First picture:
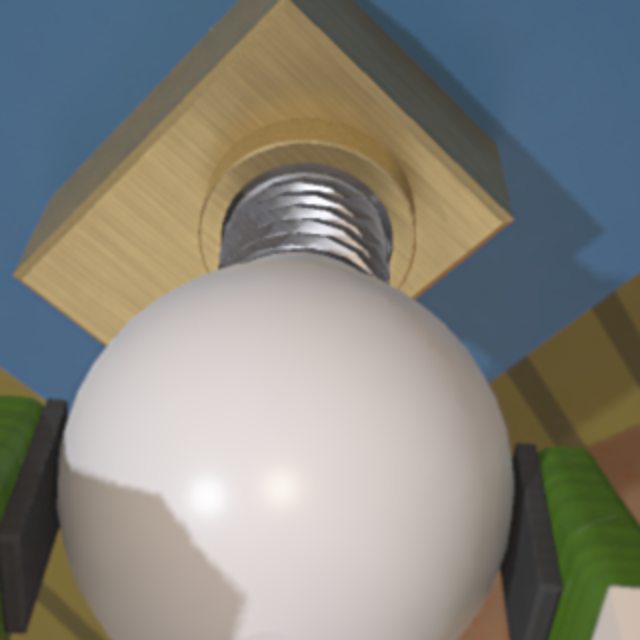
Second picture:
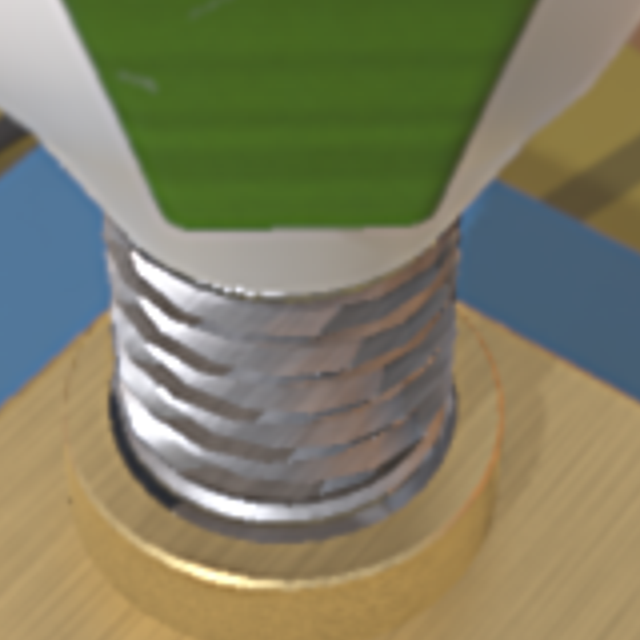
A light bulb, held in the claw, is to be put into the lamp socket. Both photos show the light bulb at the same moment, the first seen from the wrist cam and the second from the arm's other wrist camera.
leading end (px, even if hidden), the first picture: (306, 242)
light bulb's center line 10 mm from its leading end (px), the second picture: (283, 309)
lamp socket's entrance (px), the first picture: (306, 242)
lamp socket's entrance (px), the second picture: (282, 398)
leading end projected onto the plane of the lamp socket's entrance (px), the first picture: (306, 242)
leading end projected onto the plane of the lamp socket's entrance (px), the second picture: (282, 398)

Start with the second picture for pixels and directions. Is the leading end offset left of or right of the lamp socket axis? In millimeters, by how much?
0.0 mm

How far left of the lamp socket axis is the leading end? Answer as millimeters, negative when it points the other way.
0.0
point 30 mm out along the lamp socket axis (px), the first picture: (297, 351)

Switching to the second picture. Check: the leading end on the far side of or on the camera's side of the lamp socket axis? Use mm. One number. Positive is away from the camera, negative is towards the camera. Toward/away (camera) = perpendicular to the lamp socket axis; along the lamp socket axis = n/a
0.0

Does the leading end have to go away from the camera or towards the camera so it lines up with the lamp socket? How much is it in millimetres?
0.0 mm
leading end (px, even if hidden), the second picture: (282, 397)
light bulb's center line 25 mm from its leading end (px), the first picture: (299, 331)
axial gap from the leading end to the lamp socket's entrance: 0.2 mm
